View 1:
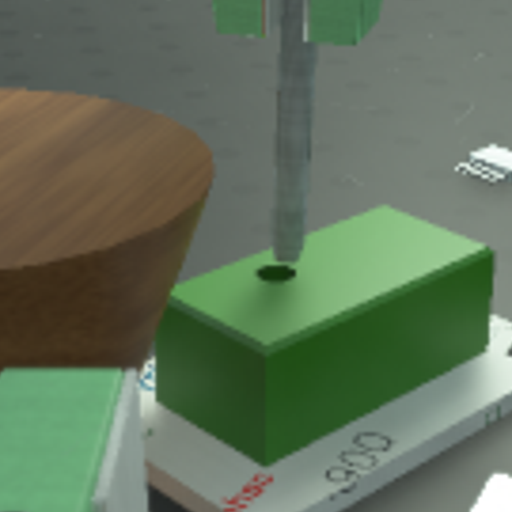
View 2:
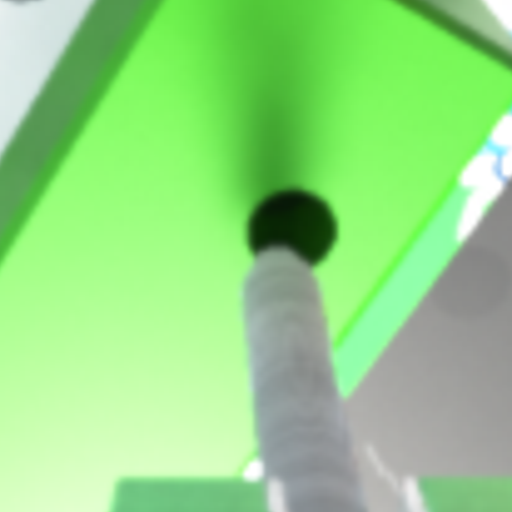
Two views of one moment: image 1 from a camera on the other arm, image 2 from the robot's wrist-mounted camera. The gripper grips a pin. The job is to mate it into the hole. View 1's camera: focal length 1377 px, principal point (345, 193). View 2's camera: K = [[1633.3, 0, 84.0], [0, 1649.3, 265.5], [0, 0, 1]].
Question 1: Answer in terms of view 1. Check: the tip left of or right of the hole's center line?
Right
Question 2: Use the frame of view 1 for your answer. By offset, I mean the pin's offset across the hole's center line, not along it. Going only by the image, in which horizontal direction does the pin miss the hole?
Rightward
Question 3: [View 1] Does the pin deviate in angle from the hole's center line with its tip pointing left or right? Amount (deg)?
Left, 2 degrees
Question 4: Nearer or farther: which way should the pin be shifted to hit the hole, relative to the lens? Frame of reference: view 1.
Nearer
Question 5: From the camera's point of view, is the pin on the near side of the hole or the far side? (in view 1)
The far side.
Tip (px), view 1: (286, 259)
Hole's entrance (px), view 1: (276, 273)
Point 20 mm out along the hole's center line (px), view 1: (277, 188)
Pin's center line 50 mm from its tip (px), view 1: (298, 39)
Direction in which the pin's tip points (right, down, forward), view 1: [-0.07, 0.92, 0.39]
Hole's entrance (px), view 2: (291, 232)
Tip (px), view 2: (277, 272)
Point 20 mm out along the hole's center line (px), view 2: (318, 331)
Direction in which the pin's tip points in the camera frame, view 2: [0.04, -0.43, 0.90]
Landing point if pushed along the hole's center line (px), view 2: (274, 262)
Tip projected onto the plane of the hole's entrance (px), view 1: (286, 268)
